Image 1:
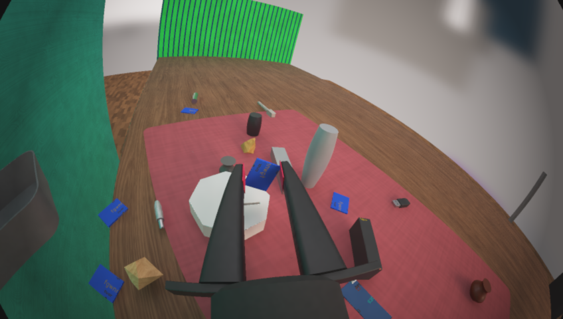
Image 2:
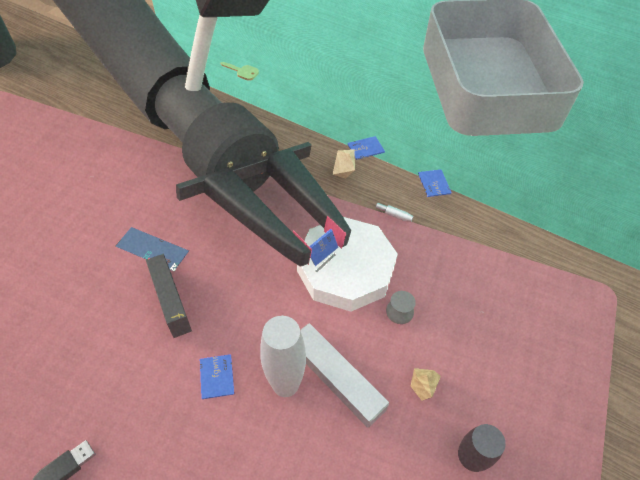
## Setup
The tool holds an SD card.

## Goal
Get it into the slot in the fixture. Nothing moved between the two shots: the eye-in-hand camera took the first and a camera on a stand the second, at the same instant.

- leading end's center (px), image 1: (254, 187)
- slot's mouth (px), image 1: (248, 203)
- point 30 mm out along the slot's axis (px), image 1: (251, 182)
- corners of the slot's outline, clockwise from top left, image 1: (236, 203), (259, 201), (260, 203), (236, 205)
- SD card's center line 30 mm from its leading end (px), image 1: (268, 164)
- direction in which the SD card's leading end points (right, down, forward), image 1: [-0.48, 0.76, 0.44]
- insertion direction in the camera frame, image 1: [-0.22, 0.79, 0.57]
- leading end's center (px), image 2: (326, 256)
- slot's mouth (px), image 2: (325, 262)
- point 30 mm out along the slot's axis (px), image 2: (326, 240)
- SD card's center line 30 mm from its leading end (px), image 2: (319, 240)
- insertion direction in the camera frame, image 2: [-0.02, 0.57, 0.82]
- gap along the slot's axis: 18 mm
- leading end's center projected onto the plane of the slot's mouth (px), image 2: (325, 269)
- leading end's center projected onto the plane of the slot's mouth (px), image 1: (252, 200)
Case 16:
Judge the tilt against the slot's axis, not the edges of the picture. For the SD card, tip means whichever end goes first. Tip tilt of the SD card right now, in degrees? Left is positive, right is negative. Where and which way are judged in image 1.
+16°
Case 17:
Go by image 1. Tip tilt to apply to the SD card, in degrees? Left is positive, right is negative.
-16°
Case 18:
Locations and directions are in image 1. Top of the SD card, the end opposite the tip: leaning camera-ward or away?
Away
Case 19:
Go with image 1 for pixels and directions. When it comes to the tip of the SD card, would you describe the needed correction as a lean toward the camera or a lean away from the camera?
Away
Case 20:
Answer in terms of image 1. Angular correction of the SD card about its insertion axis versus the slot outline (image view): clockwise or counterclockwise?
counterclockwise
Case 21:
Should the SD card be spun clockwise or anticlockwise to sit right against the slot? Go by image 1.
anticlockwise
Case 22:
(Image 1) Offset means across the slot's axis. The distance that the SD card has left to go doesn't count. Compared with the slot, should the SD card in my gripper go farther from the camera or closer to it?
It should go closer to the camera.
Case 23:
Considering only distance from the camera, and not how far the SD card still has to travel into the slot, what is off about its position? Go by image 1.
It is too far from the camera
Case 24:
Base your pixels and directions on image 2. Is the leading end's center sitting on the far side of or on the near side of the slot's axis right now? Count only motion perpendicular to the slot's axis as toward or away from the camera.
near side
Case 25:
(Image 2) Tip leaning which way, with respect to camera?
Away from the camera.
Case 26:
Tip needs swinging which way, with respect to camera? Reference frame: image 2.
Toward the camera.
